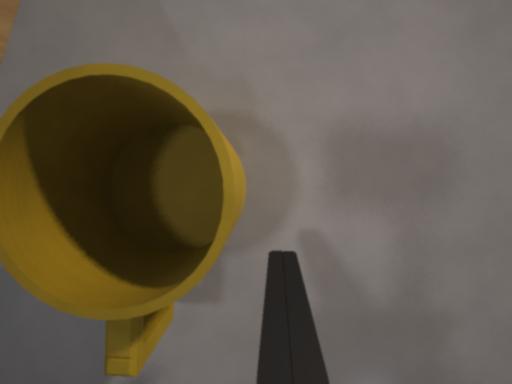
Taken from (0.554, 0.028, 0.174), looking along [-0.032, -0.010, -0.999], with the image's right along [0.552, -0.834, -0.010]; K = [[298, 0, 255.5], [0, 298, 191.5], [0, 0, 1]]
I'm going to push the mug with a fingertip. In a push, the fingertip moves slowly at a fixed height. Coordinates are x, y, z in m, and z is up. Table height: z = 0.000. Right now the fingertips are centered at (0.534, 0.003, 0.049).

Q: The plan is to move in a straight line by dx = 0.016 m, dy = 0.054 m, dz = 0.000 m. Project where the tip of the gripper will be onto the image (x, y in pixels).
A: (196, 152)

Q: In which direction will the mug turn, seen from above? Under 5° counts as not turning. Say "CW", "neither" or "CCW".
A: CCW
